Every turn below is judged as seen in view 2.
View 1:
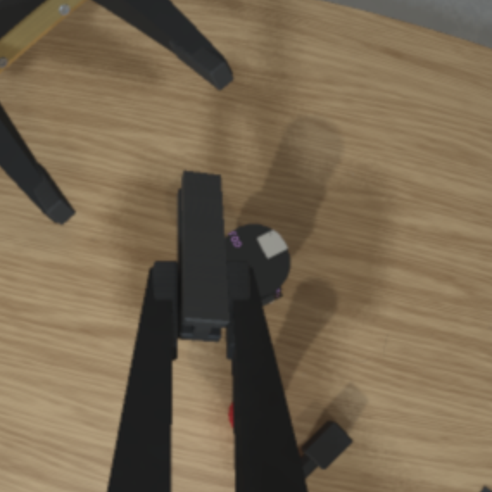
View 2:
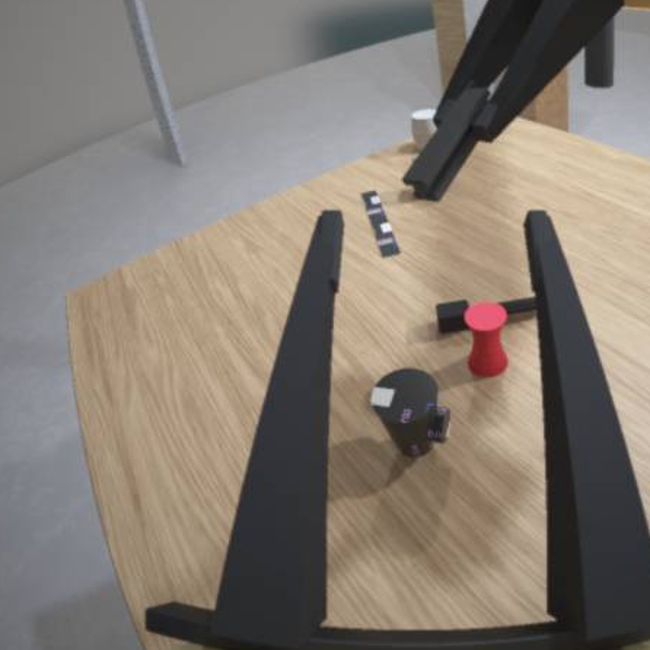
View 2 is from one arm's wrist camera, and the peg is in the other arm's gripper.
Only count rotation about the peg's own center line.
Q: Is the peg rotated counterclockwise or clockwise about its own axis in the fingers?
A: Counterclockwise

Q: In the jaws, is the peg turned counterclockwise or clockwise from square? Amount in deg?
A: Counterclockwise, 9.9 degrees
